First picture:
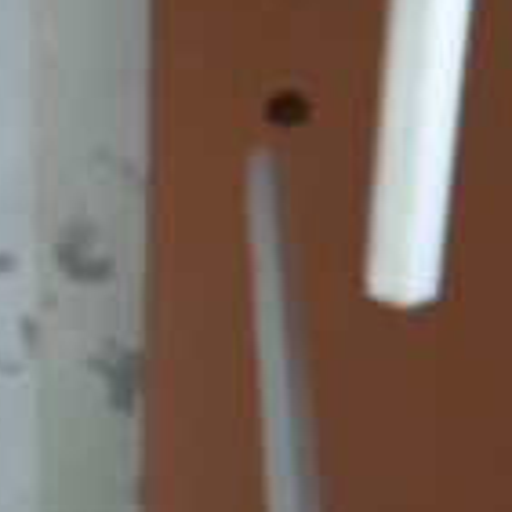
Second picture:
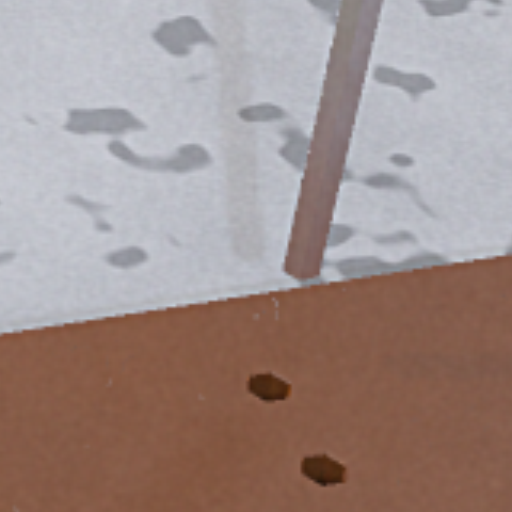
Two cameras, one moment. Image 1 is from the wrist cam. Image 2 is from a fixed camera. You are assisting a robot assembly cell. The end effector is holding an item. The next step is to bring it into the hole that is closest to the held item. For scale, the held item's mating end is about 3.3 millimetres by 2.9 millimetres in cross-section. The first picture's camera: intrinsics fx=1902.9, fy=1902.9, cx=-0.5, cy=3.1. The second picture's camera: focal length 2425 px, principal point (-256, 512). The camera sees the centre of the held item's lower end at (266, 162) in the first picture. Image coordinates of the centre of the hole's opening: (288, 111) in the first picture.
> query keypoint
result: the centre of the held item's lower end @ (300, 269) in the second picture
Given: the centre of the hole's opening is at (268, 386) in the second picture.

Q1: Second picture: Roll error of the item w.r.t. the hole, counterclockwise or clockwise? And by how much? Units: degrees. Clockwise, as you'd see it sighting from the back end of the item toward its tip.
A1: Clockwise, 1 degree
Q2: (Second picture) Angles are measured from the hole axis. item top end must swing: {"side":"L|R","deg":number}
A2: {"side":"R","deg":2}
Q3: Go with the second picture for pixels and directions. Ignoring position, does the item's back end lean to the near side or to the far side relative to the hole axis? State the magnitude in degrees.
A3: Near side, 1 degree
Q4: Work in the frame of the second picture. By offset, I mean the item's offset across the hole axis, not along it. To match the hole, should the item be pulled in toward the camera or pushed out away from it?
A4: Pulled in
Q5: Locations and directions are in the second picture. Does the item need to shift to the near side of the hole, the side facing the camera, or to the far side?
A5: near
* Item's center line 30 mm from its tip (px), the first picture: (288, 446)
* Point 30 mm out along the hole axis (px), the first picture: (313, 350)
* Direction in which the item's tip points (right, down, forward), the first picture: [0.07, -0.51, 0.85]
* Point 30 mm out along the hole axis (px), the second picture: (350, 78)
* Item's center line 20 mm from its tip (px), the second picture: (348, 58)
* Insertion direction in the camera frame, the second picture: [-0.05, 0.72, 0.70]
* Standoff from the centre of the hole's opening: 10.1 mm
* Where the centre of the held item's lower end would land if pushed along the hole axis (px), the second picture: (275, 365)
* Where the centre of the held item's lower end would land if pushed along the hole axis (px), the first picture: (260, 92)
